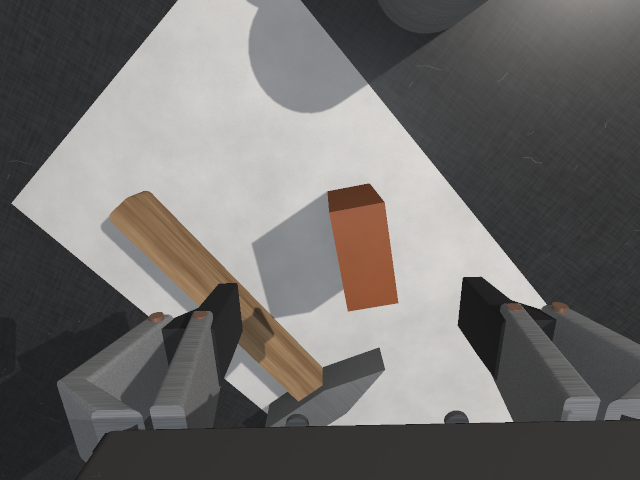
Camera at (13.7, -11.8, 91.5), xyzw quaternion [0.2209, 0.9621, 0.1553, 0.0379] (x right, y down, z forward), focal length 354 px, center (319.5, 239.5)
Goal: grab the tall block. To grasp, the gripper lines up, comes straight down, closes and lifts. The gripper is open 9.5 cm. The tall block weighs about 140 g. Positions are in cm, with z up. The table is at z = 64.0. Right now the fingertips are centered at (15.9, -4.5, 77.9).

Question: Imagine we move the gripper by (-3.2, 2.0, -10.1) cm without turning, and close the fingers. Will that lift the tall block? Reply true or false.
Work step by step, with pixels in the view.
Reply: Open fingertips: (324, 242) and (458, 239)
Their height above the table: 3.7 cm
Way in: clear.
The fingers overlap it by 3.2 cm from their tips.
Width at the pads: 3.3 cm
Once gripped, the pads press on it head-on.
Weight: about 140 g
Center of mass: (359, 242), 0.1 cm horizontally from the middle of where it's gripped
The pads can hold that.
Answer: true
